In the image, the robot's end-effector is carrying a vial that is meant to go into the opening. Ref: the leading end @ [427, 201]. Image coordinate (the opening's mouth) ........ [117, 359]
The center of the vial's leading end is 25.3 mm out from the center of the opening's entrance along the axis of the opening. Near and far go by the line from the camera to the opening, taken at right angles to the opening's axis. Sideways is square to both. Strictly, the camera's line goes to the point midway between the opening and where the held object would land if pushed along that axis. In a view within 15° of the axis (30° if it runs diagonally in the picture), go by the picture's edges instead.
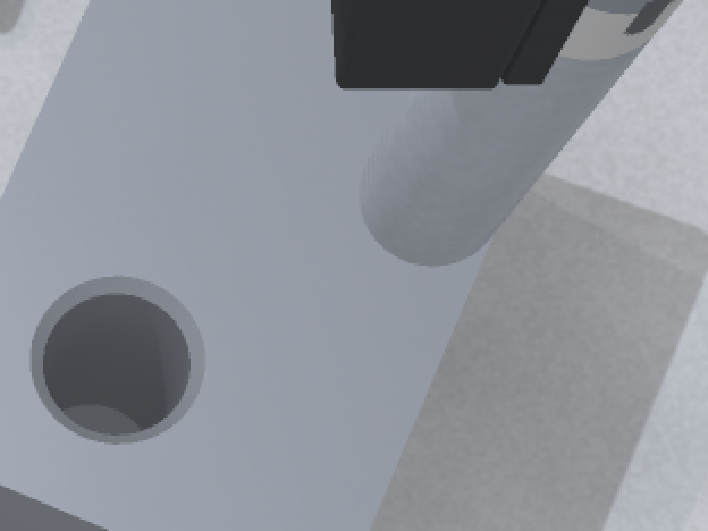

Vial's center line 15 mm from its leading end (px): [491, 108]
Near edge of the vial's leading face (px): [403, 259]
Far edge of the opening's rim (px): [145, 294]
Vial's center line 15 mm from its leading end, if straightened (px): [484, 100]
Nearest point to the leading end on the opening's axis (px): [150, 233]
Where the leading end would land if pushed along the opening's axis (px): [353, 333]
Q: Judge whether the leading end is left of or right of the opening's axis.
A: Right
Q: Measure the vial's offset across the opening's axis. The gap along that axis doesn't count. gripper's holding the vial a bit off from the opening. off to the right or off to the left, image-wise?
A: to the right
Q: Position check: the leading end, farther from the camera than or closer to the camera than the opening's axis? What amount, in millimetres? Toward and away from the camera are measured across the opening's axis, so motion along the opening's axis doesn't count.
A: Farther, 8.9 mm
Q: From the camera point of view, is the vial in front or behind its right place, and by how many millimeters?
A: Behind, 8.9 mm
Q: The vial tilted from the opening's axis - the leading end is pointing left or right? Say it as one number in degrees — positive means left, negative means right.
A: 2
